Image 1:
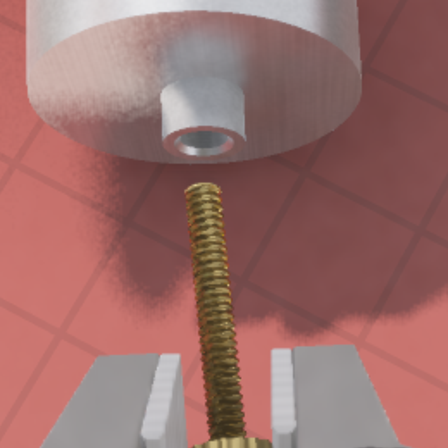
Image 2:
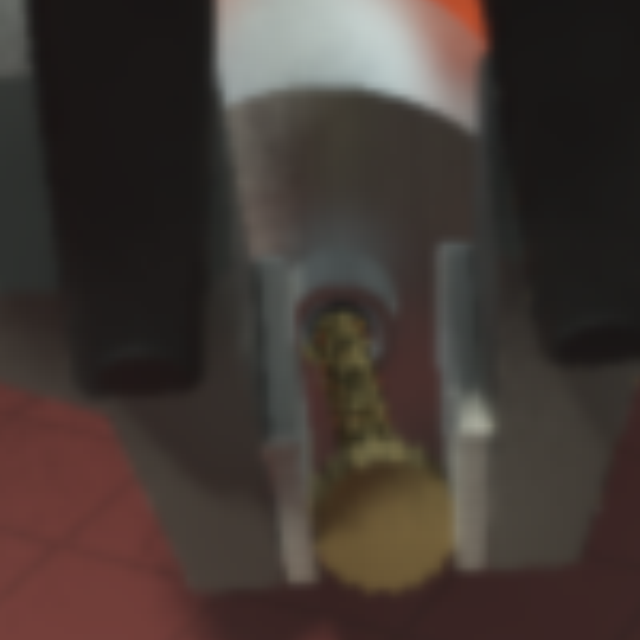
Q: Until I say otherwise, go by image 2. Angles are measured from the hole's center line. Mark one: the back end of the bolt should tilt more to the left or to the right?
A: left

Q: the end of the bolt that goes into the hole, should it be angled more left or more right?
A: right

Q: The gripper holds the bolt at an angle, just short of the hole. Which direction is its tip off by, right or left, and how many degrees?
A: Left, 3.8 degrees

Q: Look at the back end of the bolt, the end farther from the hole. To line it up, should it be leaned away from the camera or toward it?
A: Away

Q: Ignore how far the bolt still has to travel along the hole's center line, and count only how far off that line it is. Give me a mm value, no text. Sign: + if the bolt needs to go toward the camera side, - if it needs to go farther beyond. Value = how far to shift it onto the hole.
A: -3.8
